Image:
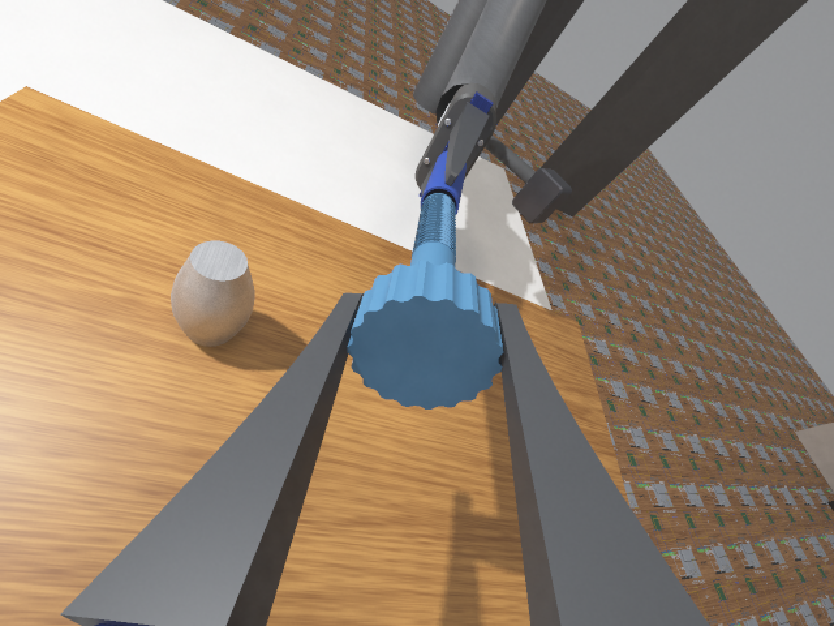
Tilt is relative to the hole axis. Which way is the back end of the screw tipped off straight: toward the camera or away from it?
The back end is tipped toward the camera.
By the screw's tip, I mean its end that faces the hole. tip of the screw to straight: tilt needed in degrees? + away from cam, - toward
-3°
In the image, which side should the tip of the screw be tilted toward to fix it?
Right
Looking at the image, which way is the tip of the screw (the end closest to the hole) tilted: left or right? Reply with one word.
left
